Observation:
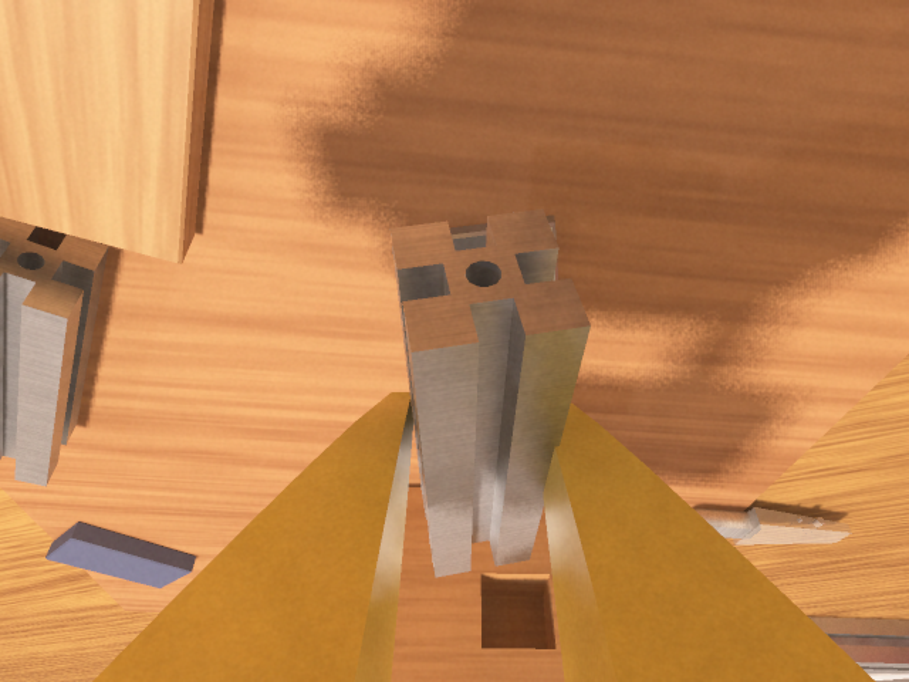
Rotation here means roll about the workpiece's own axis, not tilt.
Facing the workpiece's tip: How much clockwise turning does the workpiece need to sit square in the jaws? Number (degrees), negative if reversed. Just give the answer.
-11

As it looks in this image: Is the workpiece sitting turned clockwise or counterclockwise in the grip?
Counterclockwise

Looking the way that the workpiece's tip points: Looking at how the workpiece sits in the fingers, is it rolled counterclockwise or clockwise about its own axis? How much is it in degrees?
Counterclockwise, 11°

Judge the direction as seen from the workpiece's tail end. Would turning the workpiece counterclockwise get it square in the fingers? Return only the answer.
No

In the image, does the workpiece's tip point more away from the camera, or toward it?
Away
